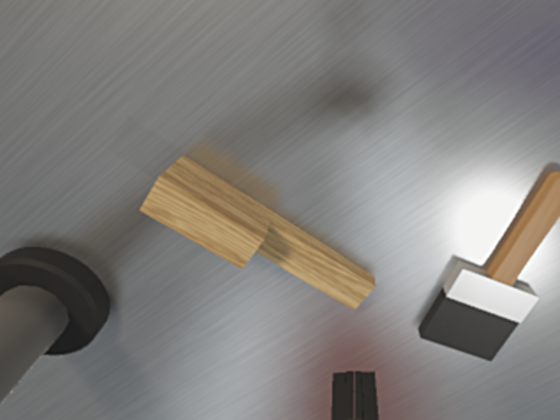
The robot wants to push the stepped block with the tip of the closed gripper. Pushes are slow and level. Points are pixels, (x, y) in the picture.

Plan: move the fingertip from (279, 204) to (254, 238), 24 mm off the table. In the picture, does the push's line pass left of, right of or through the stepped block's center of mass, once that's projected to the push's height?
Right of it

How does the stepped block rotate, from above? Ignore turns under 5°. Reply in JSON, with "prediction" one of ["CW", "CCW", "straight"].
{"prediction": "CW"}
